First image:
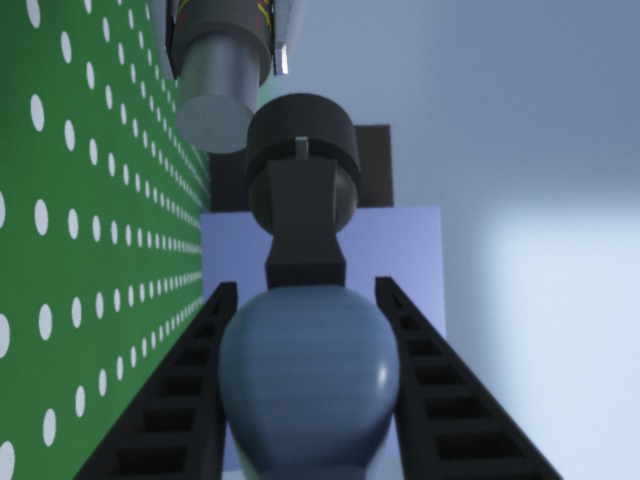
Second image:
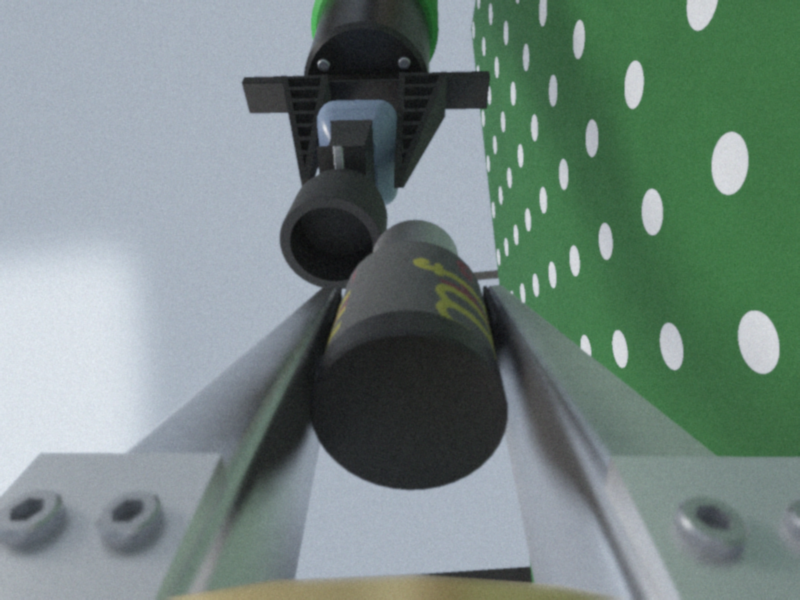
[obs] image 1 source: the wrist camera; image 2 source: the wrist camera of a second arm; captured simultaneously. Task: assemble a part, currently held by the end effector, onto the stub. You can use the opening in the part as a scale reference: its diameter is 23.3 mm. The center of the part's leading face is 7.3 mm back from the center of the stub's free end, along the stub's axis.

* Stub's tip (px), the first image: (217, 125)
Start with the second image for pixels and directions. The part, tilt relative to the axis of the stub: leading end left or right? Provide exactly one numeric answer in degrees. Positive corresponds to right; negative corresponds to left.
2.2
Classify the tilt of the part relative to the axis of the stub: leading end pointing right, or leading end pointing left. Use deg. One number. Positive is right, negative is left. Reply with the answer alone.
2.2
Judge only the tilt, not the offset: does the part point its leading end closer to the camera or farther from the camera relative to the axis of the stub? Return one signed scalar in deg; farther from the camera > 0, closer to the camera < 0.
7.9
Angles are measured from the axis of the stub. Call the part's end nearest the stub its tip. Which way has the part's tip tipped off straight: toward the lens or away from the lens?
Away from the lens, by 7.9°.
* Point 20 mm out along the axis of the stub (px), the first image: (213, 181)
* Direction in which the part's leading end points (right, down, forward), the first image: [-0.05, -0.76, 0.65]
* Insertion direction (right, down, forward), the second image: [-0.07, 0.44, -0.90]
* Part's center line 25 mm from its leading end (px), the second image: (342, 208)
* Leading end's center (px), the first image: (301, 138)
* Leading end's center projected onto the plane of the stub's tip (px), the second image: (327, 255)
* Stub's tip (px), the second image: (415, 261)
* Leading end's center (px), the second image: (331, 245)
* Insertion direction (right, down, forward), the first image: [-0.05, -0.84, 0.53]
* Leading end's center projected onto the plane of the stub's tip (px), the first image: (300, 119)
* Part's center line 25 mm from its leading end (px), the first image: (303, 203)
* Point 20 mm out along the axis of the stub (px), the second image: (416, 236)
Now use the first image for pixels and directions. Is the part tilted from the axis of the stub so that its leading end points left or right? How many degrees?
0.8 degrees right
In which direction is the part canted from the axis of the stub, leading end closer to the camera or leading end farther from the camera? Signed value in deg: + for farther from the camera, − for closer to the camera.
8.2
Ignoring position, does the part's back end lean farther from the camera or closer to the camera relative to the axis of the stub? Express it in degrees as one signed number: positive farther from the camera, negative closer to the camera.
-8.2
